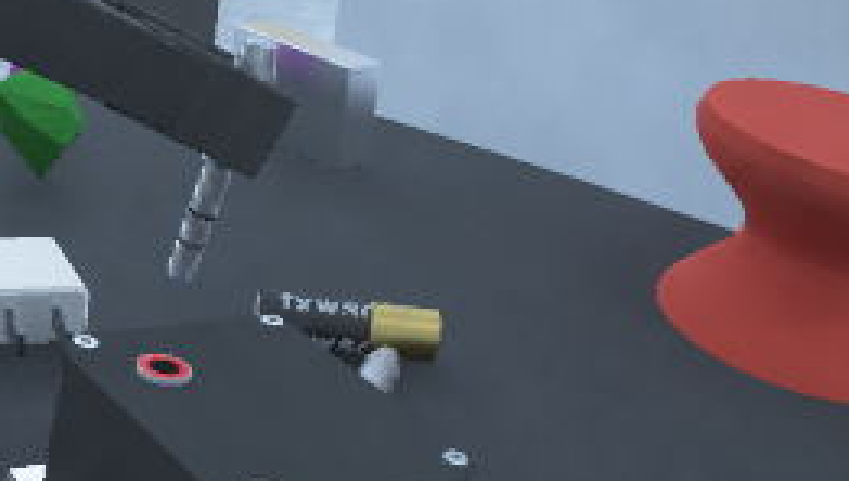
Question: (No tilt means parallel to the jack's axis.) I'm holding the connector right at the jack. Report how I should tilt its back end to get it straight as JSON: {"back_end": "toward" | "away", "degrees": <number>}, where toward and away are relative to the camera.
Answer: {"back_end": "away", "degrees": 4.4}
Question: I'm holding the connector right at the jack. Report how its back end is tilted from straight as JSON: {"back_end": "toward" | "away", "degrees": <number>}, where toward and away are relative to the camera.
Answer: {"back_end": "toward", "degrees": 4.4}
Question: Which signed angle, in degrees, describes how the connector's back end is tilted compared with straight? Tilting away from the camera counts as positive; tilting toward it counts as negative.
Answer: -4.4°
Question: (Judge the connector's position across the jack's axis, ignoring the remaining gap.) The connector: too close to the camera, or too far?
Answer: Too far
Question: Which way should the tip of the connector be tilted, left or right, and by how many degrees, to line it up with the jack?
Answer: Right, 9.0 degrees
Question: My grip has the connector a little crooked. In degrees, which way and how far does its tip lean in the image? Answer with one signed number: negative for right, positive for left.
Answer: 9.0°
